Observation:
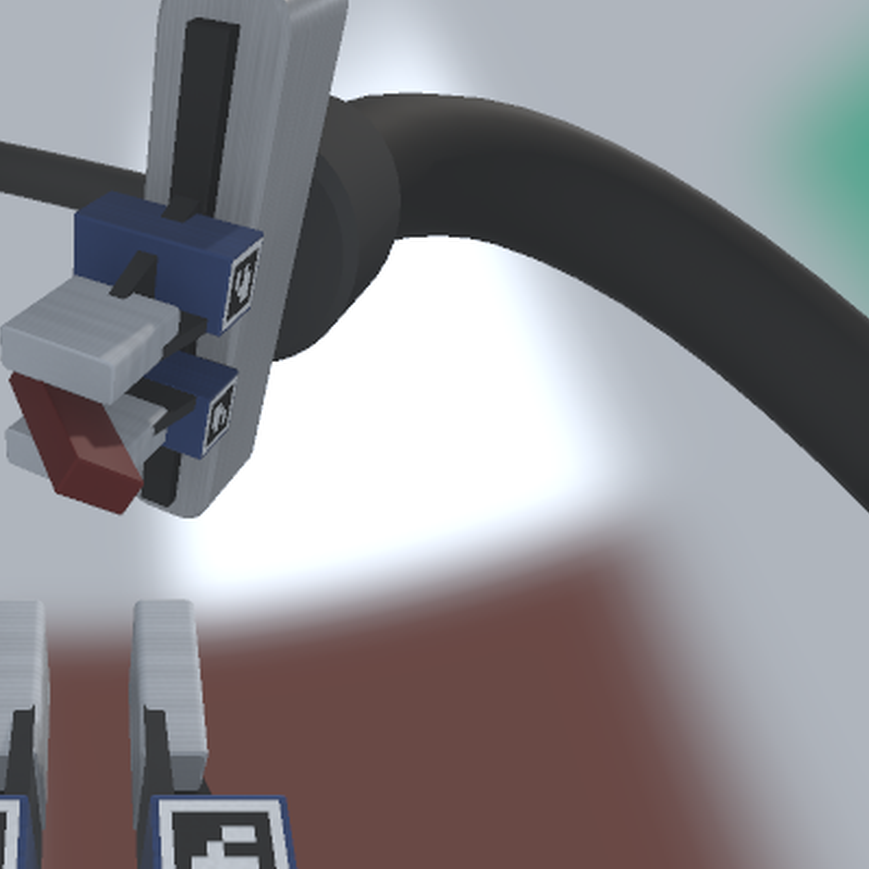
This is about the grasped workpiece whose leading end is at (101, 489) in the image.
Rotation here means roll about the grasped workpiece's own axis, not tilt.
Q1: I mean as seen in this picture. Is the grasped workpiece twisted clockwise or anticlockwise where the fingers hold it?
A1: clockwise

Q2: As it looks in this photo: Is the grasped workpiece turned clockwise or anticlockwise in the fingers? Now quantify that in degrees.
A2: clockwise, 31°

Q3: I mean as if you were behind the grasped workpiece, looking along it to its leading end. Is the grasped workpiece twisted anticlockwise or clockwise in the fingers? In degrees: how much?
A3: anticlockwise, 31°

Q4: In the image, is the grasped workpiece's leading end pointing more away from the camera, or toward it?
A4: toward

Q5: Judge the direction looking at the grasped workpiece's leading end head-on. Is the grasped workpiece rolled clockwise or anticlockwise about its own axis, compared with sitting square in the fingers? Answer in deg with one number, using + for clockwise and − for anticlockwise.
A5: 31
